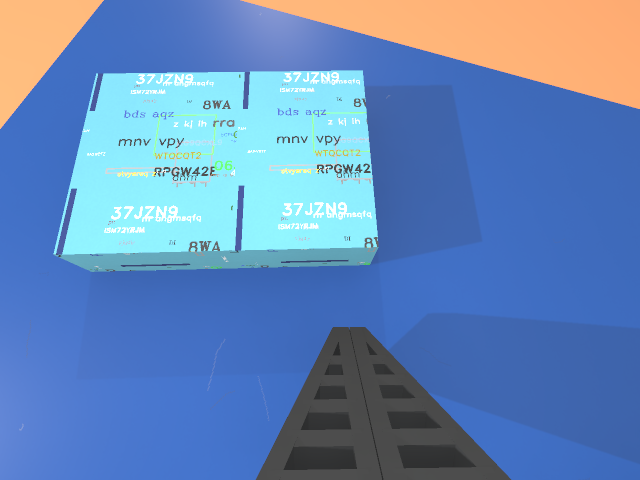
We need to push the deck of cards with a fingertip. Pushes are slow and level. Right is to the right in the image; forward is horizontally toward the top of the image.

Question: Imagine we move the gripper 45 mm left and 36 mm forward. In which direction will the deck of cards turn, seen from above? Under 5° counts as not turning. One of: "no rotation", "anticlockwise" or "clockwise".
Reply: clockwise

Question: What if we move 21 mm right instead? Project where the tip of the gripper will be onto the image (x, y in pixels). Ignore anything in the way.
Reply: (419, 353)
